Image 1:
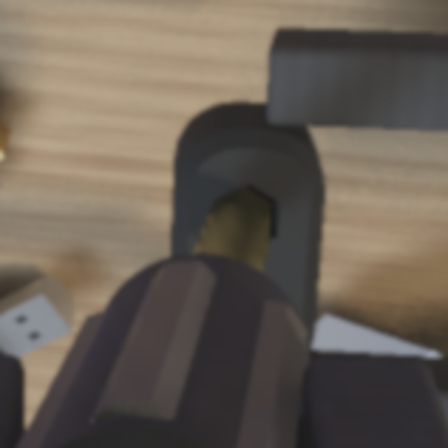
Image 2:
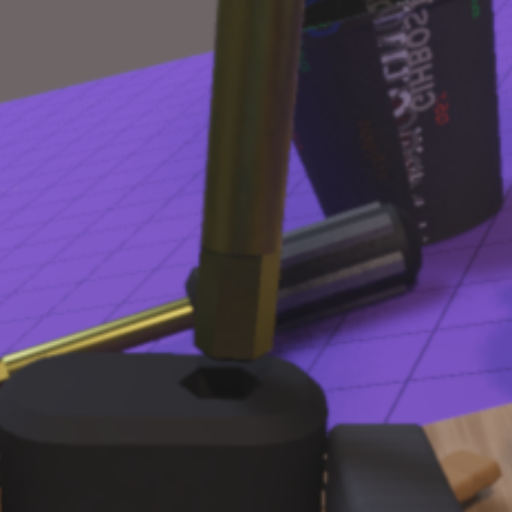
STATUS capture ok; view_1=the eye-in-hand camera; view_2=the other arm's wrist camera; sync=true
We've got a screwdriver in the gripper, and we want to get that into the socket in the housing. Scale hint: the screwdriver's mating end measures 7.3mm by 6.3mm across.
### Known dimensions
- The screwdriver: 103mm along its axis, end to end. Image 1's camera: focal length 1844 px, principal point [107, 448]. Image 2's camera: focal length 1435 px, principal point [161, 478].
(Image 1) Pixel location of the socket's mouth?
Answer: [247, 218]
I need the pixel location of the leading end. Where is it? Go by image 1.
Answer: [241, 217]
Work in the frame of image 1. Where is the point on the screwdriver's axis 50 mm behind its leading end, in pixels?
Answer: [205, 341]
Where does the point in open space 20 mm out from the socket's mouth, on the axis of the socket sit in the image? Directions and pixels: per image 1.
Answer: [254, 272]
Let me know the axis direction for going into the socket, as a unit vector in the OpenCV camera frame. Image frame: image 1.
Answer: [0.03, -0.39, 0.92]
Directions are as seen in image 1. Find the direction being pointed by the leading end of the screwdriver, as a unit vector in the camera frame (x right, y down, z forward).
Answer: [0.13, -0.33, 0.93]
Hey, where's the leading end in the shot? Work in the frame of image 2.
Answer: [231, 352]
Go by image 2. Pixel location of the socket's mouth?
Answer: [221, 382]
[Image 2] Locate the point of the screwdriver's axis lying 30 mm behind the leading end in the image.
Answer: [260, 9]
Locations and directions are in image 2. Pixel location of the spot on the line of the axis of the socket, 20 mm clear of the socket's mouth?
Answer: [225, 169]
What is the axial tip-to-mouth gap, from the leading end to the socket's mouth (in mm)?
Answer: 2.7 mm
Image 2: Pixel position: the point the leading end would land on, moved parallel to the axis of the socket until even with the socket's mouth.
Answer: [231, 378]
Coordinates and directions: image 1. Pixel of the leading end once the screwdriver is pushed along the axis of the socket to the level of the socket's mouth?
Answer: [240, 210]
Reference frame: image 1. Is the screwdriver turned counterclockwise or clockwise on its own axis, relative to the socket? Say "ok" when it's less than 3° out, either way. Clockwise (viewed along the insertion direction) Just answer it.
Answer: ok
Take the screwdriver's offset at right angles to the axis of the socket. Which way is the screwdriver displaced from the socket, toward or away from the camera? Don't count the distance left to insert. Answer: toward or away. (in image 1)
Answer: toward
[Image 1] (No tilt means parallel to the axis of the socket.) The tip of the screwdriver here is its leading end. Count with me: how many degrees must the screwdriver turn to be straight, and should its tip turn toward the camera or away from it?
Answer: 4 degrees, toward the camera.
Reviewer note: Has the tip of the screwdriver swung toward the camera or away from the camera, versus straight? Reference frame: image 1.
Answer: The tip has swung 4° away from the camera.
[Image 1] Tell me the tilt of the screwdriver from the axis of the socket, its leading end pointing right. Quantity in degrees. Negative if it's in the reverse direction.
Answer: 5
